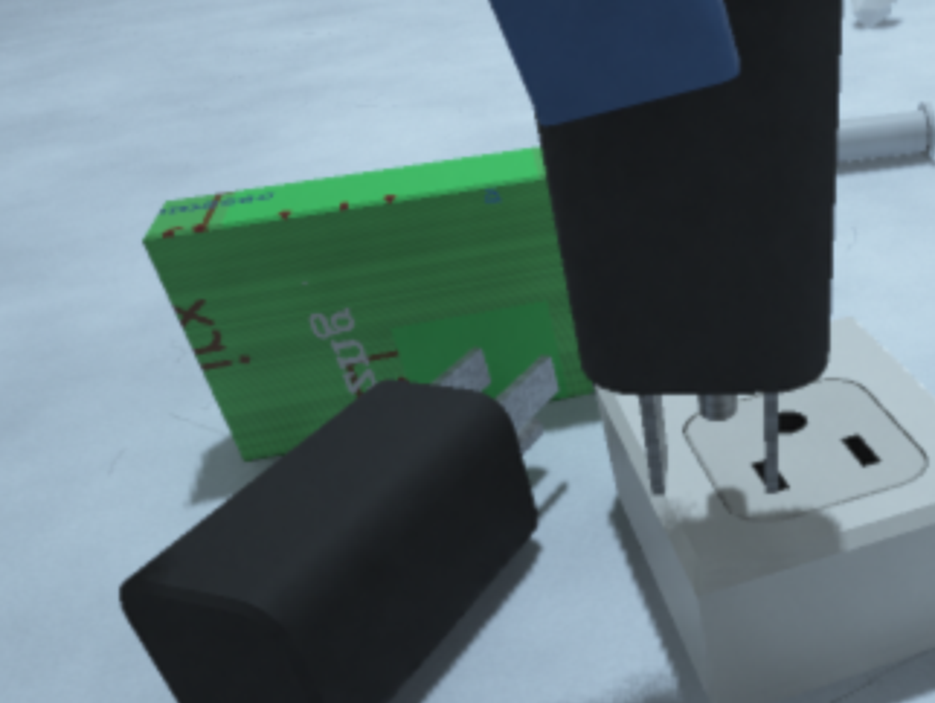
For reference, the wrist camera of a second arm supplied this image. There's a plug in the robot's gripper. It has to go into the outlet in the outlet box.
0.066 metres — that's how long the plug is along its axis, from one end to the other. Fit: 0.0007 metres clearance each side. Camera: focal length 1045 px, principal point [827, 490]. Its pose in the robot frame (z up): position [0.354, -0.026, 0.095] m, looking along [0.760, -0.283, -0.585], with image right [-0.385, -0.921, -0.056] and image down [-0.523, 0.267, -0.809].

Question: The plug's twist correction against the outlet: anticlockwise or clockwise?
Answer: The twist correction is anticlockwise.

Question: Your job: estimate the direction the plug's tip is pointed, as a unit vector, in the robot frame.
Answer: [0.21, 0.00, -0.98]

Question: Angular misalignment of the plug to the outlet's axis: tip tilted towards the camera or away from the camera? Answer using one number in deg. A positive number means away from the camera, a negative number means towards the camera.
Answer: 12

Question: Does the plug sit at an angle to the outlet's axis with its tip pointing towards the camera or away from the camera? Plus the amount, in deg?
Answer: away, 12°

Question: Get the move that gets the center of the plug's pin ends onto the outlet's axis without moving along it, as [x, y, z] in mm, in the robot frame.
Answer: [8.9, -13.6, 0.0]

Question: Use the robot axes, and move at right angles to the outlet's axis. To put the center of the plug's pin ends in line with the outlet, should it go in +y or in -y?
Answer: -y

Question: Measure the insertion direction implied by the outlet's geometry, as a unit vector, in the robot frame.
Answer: [0.00, 0.00, -1.00]

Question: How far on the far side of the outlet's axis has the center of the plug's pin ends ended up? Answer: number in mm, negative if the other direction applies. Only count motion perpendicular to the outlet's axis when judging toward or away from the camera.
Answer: -12.4

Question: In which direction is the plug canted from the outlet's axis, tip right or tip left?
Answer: left

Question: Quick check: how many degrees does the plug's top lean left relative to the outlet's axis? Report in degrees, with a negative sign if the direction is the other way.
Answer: -4

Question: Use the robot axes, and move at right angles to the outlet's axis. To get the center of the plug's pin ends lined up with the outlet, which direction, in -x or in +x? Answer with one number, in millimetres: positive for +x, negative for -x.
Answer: 8.9
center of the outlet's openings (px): [801, 443]
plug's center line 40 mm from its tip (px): [695, 127]
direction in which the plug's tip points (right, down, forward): [-0.03, 0.68, 0.73]
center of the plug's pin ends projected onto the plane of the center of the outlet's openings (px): [725, 506]
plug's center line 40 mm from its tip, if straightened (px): [668, 95]
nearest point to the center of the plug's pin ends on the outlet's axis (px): [796, 383]
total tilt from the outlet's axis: 12°
